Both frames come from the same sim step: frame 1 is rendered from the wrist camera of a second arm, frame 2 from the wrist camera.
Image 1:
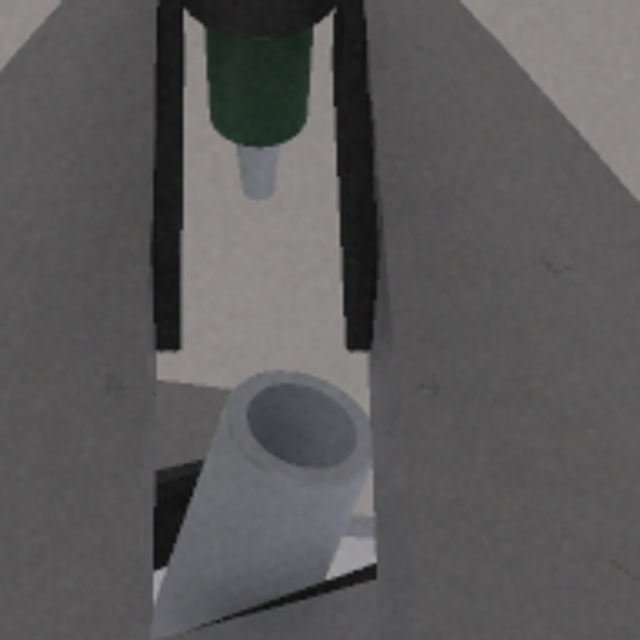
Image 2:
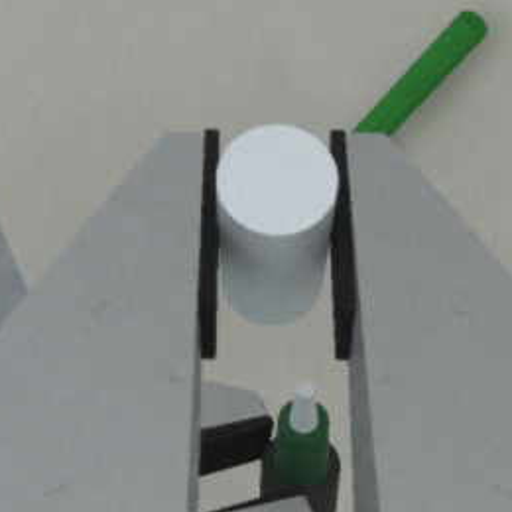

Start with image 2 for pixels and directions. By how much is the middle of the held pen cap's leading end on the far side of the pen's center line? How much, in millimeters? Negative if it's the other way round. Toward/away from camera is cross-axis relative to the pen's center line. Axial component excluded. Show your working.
Image 2: leading end at [271, 277], pen at [305, 390]
Image 1: leading end at [302, 425], pen at [258, 189]
Let g be the gap along the axis, d the offset away from image 2's camera, and s the offset to the right in image 2
s ≈ -4.9 mm
In image 2 it looks 13.1 mm out along the axis: 0.53 g + 0.85 d + 0.02 s = 13.1
In image 1 it looks 18.4 mm out along the axis: 0.7 g - 0.3 d - 0.65 s = 18.4
Solving: g = 22.4 mm, d = 1.6 mm
Answer: 1.6

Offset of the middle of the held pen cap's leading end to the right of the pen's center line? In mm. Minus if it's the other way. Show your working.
Leading end at [271, 277], pen at [305, 390]
Gap along the axis ≈ 22.4 mm
Pushed straight on, it lands at [269, 378]
Its miss has a component of 37.0 px left
Scale that way ≈ 7.59 px/mm
Offset = 37.0 / 7.59 = 4.9 mm
Answer: -4.9

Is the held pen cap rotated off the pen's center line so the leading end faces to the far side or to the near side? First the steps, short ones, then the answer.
If it were straight, the held pen cap would be seen about 36° from end-on
It's seen about 21° from end-on
Its tail end leans 36 - 21 = 15° to the near side, so its leading end points to the far side
Answer: far side
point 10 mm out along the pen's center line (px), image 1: [257, 281]
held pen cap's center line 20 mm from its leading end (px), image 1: [237, 592]
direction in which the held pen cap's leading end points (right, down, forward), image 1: [0.25, -0.80, -0.55]
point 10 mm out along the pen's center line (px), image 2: [308, 347]
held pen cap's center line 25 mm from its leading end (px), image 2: [276, 192]
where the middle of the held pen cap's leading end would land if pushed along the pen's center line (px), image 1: [306, 226]

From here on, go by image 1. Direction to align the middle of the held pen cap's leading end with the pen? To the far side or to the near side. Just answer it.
far side

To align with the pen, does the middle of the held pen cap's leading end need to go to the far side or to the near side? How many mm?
far side, 3.7 mm
